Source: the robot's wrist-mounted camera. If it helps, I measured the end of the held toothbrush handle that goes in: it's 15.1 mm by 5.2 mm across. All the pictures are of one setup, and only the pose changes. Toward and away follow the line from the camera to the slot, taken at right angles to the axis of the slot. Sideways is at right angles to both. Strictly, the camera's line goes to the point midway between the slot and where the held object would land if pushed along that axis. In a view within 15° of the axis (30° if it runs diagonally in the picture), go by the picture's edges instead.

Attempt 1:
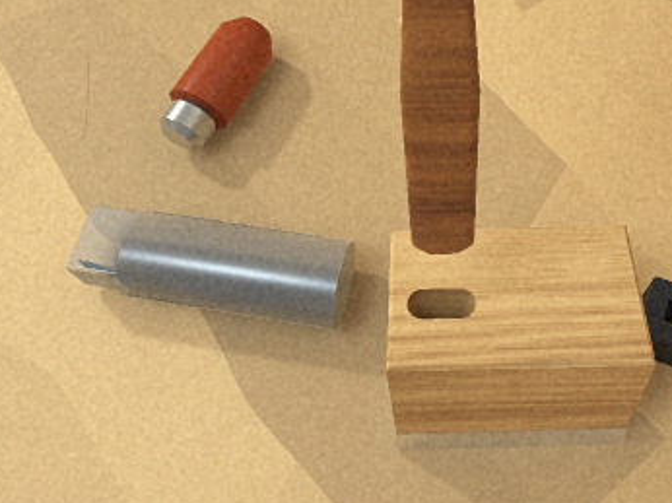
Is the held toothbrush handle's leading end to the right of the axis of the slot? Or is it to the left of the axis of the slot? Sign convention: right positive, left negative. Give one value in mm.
+1
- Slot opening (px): (441, 303)
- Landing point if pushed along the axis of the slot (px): (444, 305)

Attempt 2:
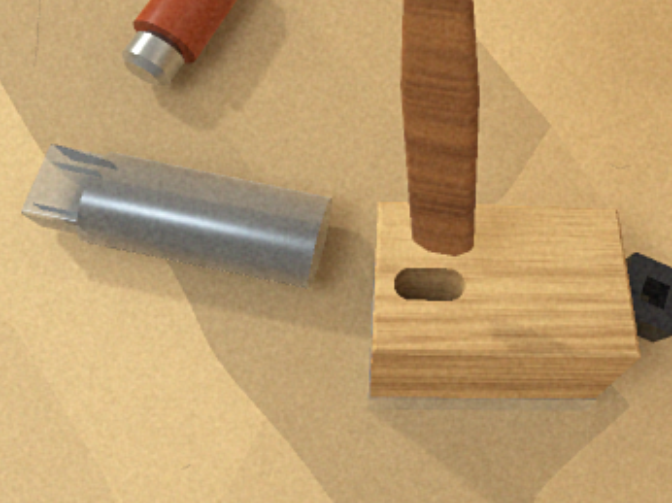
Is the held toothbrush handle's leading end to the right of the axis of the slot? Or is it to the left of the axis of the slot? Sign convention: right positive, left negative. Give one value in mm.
+1
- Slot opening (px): (429, 284)
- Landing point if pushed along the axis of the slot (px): (435, 280)

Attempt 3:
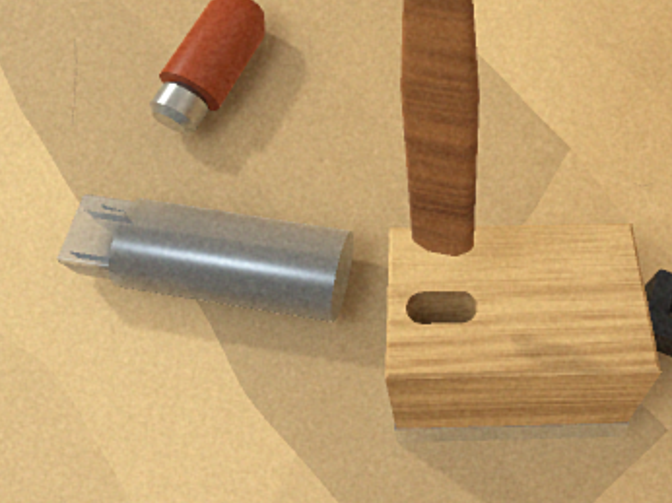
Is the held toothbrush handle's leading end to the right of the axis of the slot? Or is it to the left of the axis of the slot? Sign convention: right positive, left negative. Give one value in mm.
+1
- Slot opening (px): (441, 307)
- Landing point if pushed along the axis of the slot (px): (443, 290)

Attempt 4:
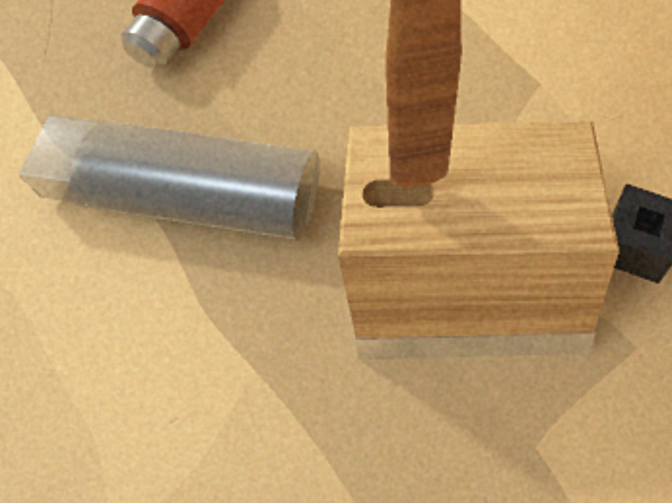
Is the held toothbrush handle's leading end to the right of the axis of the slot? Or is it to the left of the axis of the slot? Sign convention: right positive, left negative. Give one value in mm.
+6
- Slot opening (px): (398, 192)
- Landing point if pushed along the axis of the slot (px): (419, 191)

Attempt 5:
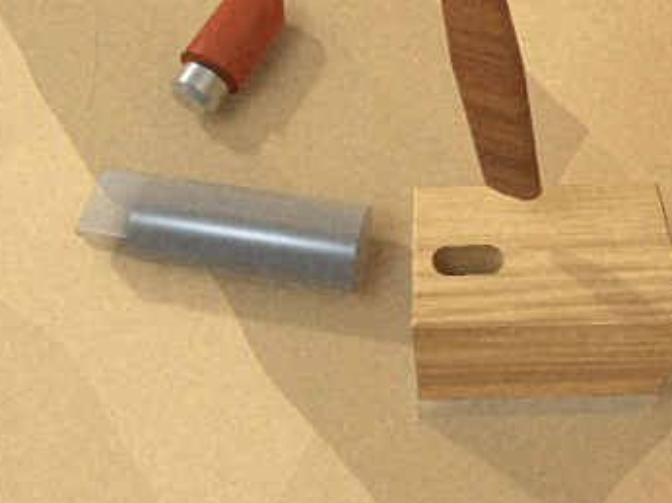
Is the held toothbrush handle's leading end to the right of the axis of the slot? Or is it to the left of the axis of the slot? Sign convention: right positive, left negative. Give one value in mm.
+11
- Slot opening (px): (468, 259)
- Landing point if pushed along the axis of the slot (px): (510, 227)

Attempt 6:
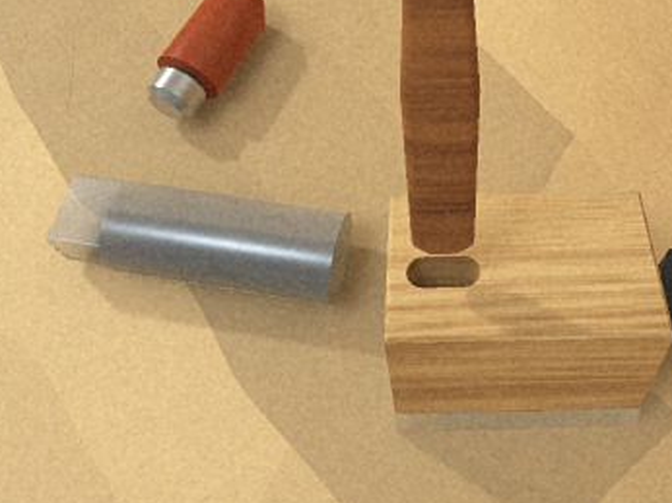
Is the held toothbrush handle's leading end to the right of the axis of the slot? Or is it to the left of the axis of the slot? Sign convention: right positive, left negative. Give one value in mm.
0
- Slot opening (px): (443, 271)
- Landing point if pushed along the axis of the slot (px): (443, 271)

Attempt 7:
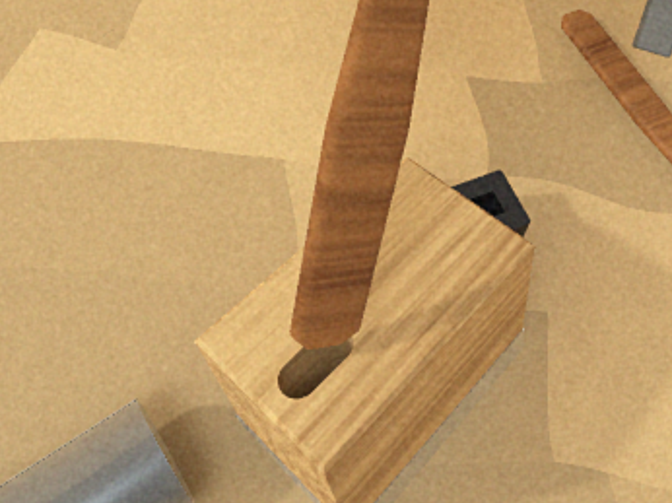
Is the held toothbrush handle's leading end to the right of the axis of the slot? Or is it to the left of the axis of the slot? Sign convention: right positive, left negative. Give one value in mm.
+3
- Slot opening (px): (316, 361)
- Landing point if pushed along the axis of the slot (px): (327, 355)

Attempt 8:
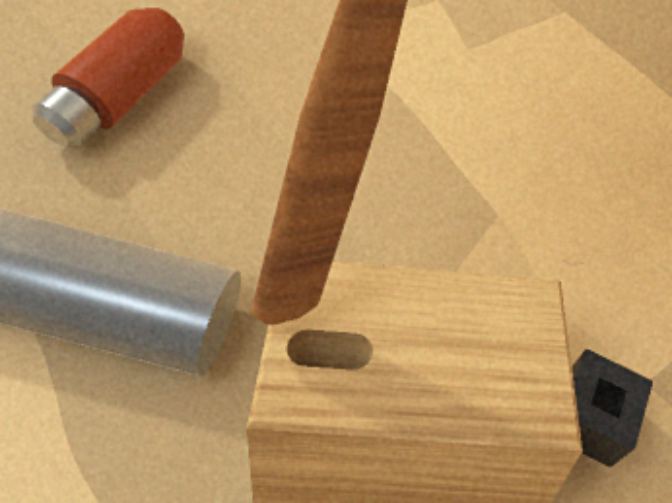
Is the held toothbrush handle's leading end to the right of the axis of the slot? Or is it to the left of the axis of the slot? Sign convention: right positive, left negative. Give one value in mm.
-10
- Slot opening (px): (330, 349)
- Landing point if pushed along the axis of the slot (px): (283, 333)
